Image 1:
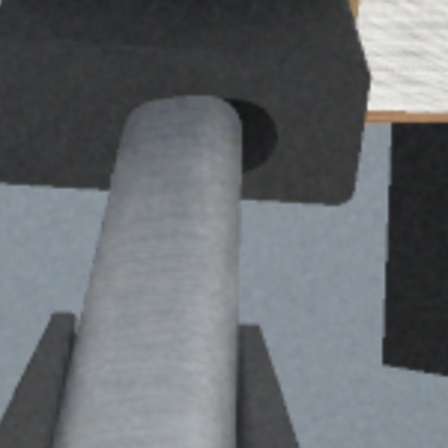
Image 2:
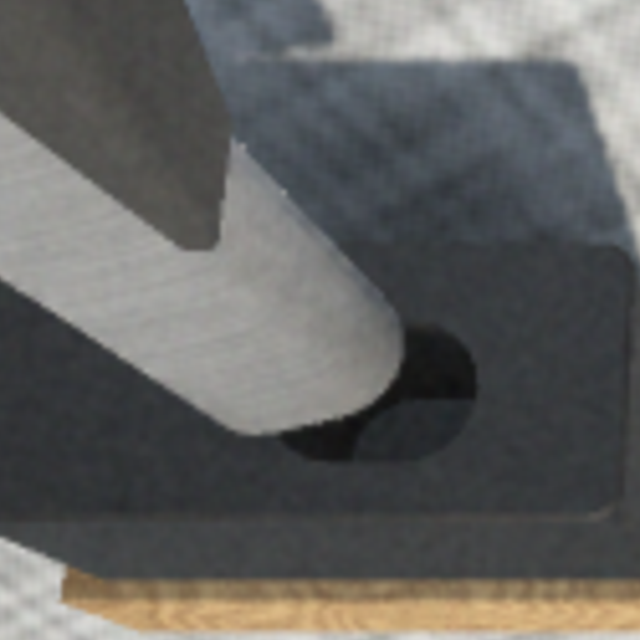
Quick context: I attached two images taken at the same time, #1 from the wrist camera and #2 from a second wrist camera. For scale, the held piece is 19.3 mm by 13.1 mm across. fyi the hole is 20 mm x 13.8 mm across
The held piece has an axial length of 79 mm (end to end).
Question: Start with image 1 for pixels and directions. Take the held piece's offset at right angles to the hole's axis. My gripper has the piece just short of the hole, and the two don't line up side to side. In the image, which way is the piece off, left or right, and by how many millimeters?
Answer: Left, 5.6 mm

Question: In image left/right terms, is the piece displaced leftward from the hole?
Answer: Yes

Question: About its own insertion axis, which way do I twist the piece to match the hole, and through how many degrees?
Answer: Clockwise, through 13.9 degrees.

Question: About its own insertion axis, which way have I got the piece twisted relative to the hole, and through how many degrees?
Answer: Counterclockwise, through 13.9 degrees.

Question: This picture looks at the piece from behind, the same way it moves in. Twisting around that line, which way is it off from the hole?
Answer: Counterclockwise.

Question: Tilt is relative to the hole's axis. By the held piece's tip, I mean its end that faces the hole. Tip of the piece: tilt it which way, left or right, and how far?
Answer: 2.0° to the left

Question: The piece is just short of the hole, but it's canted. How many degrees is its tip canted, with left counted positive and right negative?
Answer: -2.0°

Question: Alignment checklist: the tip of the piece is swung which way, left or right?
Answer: right

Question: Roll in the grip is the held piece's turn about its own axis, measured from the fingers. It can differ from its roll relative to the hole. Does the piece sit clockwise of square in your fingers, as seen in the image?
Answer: No

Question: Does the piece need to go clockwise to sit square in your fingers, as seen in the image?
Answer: Yes

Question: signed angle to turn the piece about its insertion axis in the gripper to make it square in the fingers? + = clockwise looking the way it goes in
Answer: +13.9°

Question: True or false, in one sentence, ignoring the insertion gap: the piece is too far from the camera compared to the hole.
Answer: False, it is not too far from the camera.

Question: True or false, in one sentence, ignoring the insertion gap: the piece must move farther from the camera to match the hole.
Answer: True, it must move farther from the camera.
